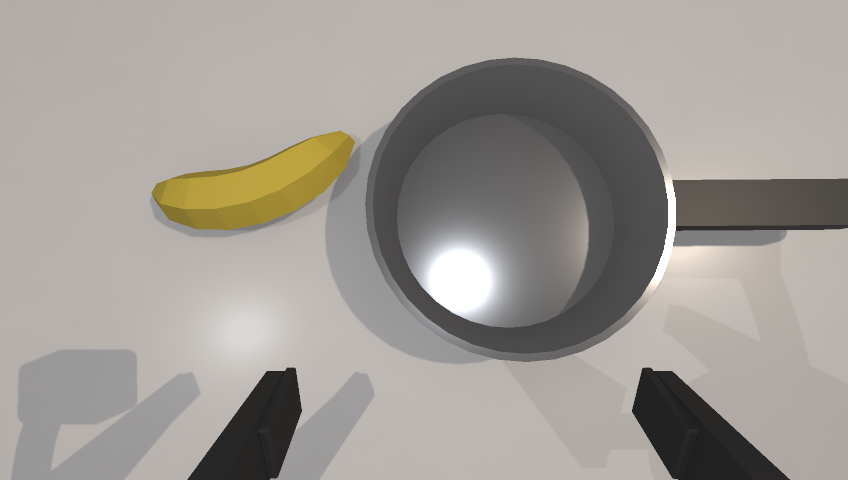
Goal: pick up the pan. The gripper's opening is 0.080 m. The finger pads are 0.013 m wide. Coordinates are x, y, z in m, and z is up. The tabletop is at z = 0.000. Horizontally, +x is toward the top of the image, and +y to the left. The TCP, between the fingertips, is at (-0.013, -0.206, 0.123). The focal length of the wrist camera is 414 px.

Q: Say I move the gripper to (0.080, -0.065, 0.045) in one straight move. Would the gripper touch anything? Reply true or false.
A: false

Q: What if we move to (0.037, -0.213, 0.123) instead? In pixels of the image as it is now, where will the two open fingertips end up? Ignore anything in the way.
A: (336, 184) and (651, 184)

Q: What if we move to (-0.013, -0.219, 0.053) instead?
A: (384, 351) and (582, 351)

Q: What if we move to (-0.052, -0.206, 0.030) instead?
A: (358, 432) and (537, 433)

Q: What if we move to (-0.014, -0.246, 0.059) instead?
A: (452, 356) and (658, 356)

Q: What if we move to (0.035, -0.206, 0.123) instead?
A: (307, 192) and (622, 192)

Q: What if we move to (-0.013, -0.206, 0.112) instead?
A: (311, 380) and (616, 380)
